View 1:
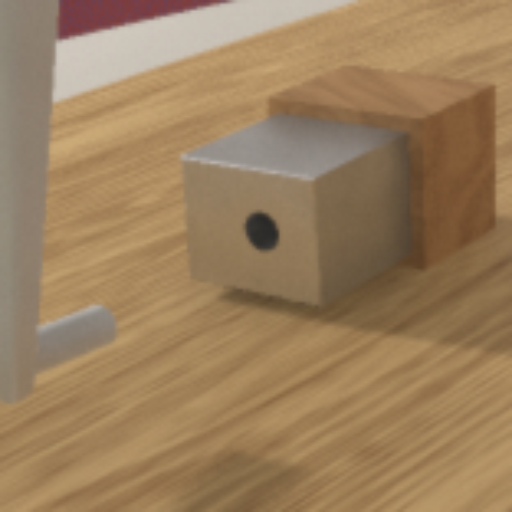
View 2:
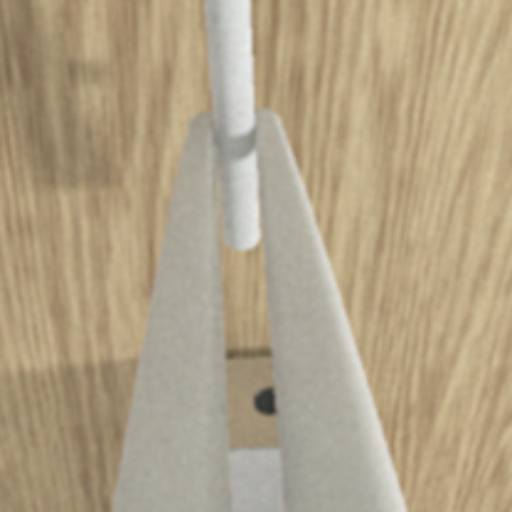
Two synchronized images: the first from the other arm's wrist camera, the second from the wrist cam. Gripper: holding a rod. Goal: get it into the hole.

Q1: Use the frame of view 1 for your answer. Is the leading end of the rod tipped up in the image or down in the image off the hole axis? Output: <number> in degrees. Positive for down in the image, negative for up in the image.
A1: 4
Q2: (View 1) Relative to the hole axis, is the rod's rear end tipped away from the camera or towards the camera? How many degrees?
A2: 3° towards
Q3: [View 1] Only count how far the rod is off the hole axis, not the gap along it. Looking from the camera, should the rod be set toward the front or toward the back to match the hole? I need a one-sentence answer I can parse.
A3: It should be set toward the back.
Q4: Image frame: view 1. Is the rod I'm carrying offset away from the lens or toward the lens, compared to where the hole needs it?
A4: It's offset toward the lens.
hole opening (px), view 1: [261, 231]
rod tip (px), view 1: [101, 325]
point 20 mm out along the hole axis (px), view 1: [191, 267]
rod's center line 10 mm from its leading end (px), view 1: [58, 342]
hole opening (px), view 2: [270, 401]
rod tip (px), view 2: [241, 236]
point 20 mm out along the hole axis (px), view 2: [268, 337]
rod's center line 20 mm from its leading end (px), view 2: [236, 156]
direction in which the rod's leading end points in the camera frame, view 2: [-0.05, 0.72, 0.69]
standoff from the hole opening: 48.5 mm
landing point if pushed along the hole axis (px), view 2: [249, 405]
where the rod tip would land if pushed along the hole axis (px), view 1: [282, 230]
